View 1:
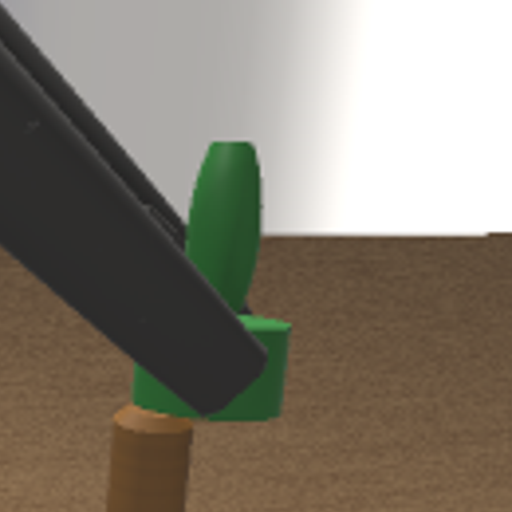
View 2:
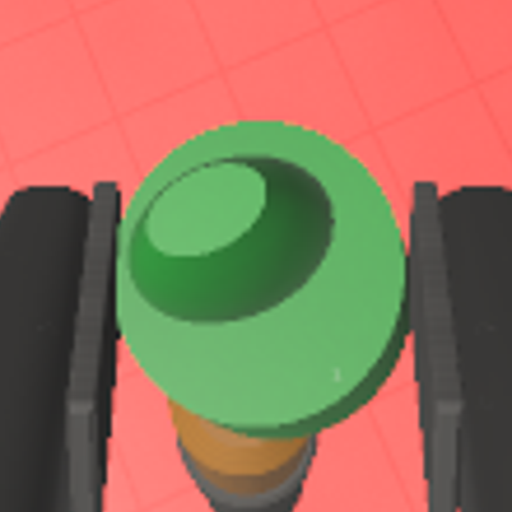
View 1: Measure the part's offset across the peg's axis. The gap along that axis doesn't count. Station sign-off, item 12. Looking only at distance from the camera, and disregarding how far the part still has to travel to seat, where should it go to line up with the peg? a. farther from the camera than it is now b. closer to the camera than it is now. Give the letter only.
a
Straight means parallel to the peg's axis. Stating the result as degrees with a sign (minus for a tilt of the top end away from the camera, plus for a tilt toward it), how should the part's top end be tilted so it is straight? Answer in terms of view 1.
+7°
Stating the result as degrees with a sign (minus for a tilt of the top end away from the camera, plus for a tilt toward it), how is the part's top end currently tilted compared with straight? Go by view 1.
-7°
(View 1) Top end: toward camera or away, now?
away
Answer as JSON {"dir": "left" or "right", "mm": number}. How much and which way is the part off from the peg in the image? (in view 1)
{"dir": "right", "mm": 7.7}
